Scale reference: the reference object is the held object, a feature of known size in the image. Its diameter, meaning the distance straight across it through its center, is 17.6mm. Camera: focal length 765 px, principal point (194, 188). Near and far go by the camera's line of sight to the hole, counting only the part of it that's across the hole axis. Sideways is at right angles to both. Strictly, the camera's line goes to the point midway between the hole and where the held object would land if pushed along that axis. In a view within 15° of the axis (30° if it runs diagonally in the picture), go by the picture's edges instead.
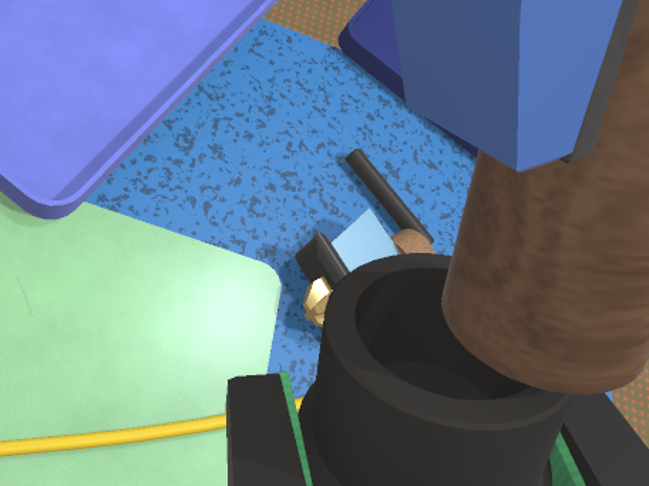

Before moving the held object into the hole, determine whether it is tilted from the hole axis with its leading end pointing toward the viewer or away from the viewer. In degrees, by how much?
1° toward
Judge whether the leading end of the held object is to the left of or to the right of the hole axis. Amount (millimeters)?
7 mm right
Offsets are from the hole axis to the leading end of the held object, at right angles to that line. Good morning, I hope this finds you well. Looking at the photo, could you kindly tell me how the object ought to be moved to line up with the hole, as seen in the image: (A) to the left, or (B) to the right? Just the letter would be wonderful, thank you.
A
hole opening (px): (449, 327)
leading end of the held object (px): (539, 324)
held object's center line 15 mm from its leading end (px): (587, 187)
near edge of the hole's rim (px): (426, 390)
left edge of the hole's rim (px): (359, 297)
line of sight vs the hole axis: 49°
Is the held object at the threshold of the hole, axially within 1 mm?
no
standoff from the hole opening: 3 mm
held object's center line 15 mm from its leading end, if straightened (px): (586, 188)
